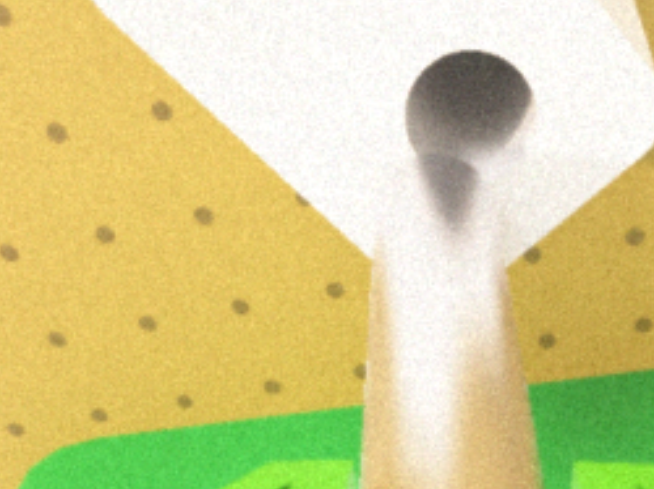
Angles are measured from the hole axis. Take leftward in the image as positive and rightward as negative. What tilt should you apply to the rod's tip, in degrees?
-2°
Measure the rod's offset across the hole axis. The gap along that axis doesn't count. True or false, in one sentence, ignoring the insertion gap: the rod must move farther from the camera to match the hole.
False, it must not move farther from the camera.
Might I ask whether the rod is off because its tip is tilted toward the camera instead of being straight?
No
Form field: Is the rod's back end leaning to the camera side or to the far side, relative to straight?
The back end leans 6° to the camera side.
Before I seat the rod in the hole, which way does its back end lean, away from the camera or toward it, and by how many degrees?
Toward the camera, by 6 degrees.
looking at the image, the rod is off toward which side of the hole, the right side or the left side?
the left side
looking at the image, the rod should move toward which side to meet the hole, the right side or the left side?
the right side
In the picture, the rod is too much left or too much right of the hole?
Too much left
